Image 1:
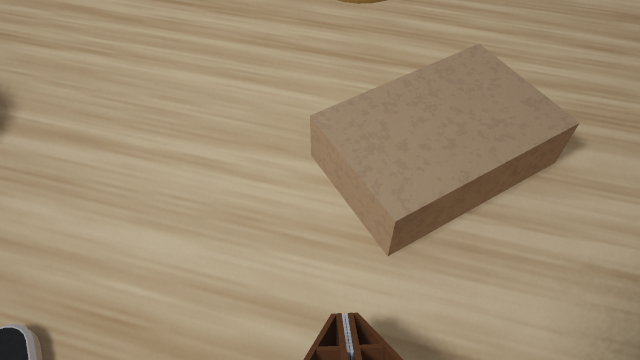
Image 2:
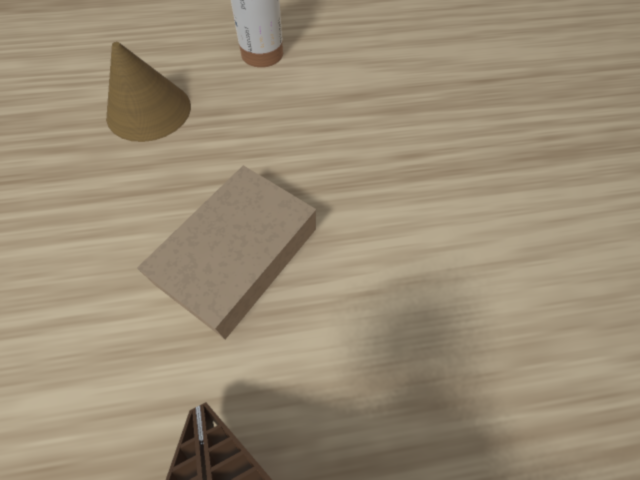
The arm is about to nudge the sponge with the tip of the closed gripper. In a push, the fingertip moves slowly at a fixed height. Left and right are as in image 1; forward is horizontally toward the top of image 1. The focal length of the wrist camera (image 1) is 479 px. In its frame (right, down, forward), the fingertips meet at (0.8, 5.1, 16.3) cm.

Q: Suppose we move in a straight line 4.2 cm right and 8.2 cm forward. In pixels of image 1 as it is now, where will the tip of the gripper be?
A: (434, 147)

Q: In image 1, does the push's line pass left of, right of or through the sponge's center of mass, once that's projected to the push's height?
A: Through it

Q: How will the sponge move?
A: It slides along with almost no turn.

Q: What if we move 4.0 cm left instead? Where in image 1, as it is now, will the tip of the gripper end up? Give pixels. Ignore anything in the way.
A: (226, 330)
